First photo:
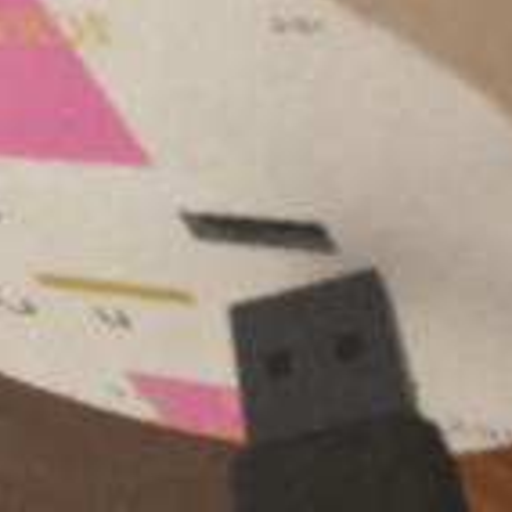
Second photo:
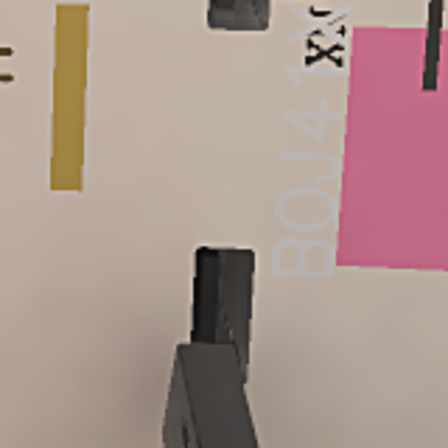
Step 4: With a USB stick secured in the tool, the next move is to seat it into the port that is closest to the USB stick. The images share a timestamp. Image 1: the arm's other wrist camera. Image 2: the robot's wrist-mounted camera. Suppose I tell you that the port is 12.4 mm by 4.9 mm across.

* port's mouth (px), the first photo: (256, 232)
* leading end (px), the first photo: (309, 300)
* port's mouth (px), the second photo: (221, 316)
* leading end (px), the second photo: (196, 388)
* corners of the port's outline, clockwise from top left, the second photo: (195, 246), (255, 249), (247, 386), (188, 382)
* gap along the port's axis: 3.8 mm
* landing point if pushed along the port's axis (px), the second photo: (189, 360)
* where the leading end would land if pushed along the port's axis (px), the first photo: (316, 252)
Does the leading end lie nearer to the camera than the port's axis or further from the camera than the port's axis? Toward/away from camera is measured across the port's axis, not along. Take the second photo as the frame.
further
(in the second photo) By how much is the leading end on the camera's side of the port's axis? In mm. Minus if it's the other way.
-3.3
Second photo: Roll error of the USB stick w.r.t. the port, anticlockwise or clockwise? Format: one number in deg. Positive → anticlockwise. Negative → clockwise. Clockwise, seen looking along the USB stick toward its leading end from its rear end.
0
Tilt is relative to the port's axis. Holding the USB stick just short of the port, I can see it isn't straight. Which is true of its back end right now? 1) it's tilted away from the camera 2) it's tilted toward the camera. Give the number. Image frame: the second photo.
1
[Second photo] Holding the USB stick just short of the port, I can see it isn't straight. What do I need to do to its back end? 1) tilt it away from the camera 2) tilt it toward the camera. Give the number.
2
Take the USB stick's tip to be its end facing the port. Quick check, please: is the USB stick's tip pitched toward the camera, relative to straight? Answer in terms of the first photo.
No
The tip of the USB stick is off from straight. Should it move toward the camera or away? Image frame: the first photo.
toward
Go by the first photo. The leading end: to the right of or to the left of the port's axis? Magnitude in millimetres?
4.8 mm right
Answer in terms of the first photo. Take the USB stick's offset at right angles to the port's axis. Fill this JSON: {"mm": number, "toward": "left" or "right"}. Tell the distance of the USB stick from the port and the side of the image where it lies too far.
{"mm": 4.8, "toward": "right"}
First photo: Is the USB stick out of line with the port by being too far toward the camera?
No
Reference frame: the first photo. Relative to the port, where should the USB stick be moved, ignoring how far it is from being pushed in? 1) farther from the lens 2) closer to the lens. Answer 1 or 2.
2
